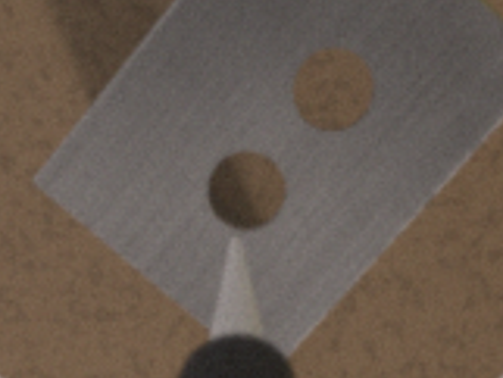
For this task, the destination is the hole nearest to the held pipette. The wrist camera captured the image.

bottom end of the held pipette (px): (236, 242)
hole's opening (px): (246, 191)
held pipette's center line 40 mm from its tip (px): (236, 359)
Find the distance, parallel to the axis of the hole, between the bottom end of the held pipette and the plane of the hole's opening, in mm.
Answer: Hard to tell from nearly end-on: probably 18 to 40 mm. A look from the side would settle it.
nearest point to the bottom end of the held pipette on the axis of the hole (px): (248, 241)
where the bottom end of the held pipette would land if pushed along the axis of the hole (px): (236, 192)
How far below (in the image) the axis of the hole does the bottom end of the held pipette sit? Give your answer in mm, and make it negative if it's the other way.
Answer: 0.1
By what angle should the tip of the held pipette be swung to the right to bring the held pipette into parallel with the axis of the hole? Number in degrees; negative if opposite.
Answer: 0
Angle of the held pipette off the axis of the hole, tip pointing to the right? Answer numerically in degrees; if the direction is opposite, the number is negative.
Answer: 0
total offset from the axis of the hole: 1.3 mm
